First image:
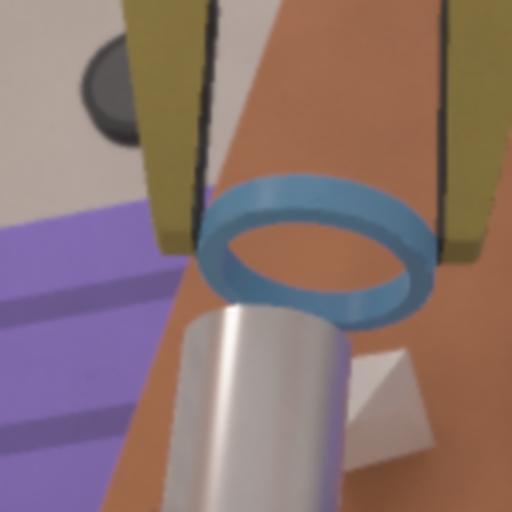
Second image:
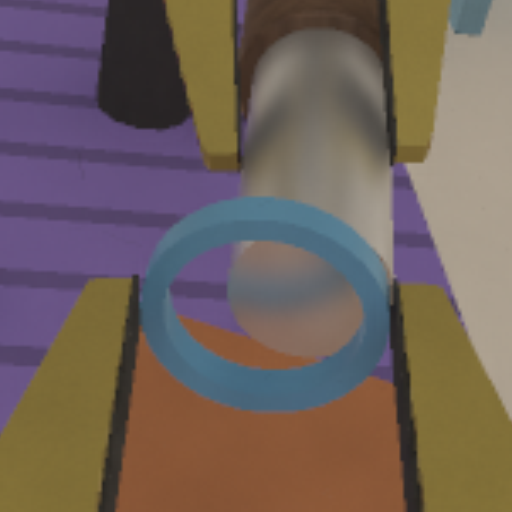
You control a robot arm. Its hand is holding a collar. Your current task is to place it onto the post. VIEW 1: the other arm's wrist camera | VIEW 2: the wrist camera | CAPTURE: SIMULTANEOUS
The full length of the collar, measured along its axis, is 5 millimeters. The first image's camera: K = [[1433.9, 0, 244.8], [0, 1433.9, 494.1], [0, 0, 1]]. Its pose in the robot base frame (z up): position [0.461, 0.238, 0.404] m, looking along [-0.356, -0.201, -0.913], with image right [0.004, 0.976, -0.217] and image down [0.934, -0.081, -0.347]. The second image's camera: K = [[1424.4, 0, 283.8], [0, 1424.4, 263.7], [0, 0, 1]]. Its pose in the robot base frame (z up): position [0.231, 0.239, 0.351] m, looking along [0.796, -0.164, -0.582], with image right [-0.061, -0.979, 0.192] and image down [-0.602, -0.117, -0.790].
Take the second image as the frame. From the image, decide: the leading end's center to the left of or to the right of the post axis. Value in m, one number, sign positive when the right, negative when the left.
-0.005

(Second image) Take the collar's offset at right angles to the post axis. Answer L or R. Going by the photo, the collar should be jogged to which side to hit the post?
R

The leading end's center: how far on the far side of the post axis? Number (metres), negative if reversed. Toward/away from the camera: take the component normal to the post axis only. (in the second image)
-0.005

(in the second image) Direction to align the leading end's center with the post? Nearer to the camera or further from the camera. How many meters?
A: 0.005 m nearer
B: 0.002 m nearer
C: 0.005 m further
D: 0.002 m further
C

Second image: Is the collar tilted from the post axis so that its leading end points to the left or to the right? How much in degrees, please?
right, 3°
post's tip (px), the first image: (268, 346)
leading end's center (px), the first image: (314, 276)
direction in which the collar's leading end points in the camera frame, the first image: [-0.14, 0.92, -0.36]
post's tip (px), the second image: (310, 293)
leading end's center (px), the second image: (267, 296)
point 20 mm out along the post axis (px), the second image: (306, 397)
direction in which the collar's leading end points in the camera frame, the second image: [0.09, -0.61, 0.79]
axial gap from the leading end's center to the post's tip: 0.008 m
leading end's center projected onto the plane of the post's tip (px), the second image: (270, 259)
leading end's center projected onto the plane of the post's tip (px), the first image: (309, 329)
